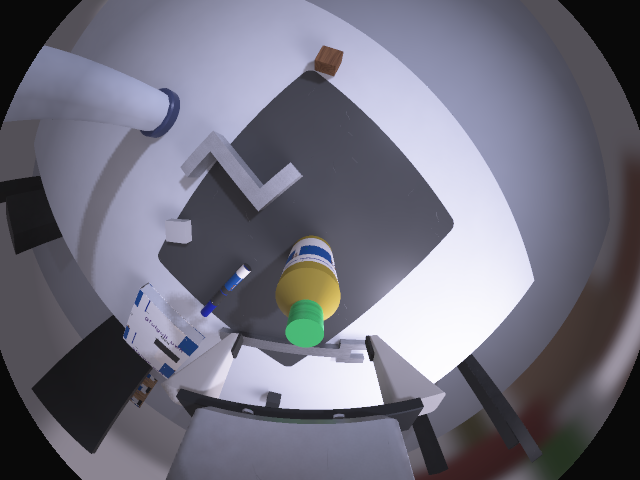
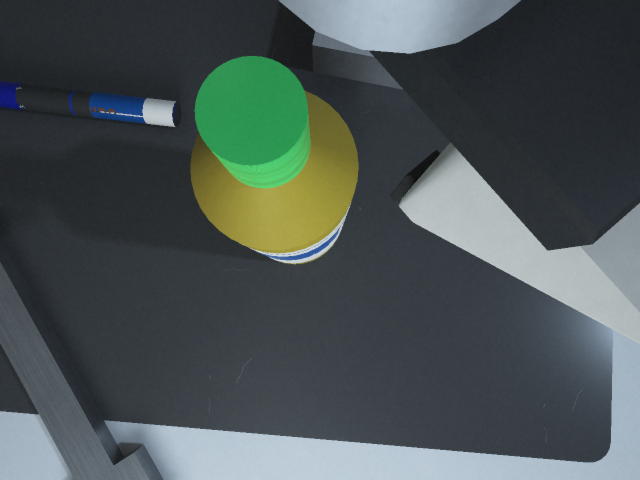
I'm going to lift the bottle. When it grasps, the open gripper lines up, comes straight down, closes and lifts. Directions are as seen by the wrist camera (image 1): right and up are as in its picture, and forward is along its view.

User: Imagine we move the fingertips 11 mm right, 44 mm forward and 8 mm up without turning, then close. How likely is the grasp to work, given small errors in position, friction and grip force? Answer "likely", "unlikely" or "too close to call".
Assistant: too close to call

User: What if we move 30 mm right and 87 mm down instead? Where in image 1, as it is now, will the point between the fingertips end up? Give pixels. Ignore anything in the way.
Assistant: (344, 427)

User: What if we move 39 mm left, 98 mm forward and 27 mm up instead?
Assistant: (273, 272)

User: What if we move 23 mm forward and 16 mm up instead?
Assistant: (304, 305)

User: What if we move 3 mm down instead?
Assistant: (302, 344)

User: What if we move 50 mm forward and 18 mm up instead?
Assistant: (307, 294)

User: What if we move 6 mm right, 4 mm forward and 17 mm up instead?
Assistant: (311, 314)

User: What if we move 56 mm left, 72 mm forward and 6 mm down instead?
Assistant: (252, 309)

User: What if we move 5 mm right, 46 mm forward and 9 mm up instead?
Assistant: (312, 305)
